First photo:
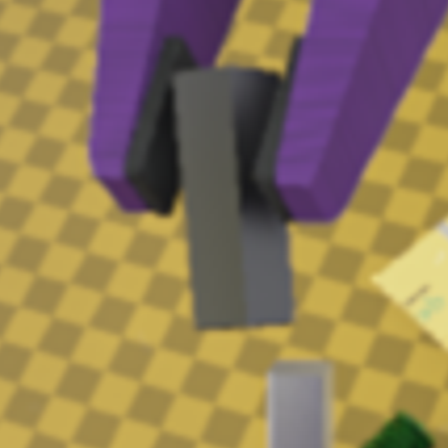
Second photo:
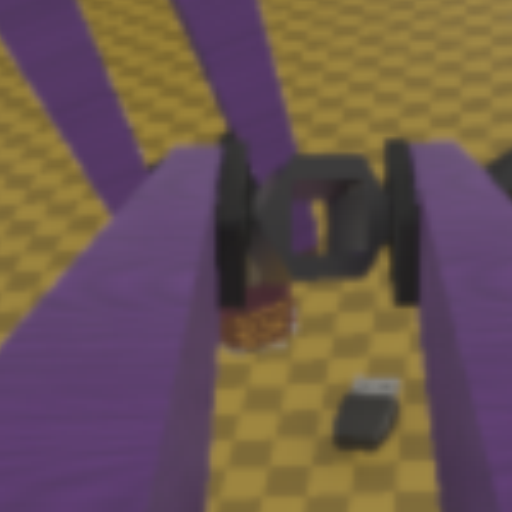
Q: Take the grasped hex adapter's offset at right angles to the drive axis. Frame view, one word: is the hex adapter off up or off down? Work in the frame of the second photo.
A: down

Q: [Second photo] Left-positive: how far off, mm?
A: -9 mm

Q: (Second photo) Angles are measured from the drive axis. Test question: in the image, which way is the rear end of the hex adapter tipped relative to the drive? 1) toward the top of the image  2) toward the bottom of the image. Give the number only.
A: 2

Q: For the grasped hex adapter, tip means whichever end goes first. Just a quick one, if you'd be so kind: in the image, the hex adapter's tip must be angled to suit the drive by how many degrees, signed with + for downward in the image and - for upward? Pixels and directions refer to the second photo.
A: +8.6°

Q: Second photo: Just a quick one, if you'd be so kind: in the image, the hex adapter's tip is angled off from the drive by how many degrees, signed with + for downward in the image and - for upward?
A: -8.6°

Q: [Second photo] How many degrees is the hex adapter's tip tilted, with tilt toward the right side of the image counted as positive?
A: -7.6°

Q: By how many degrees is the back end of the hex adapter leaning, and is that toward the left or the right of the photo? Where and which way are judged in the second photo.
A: 7.6°, toward the right.

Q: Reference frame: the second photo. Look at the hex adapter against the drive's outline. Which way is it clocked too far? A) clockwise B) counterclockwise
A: A

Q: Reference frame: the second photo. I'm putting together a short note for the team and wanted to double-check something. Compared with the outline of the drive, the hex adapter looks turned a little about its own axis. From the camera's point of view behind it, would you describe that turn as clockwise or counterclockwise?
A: Clockwise
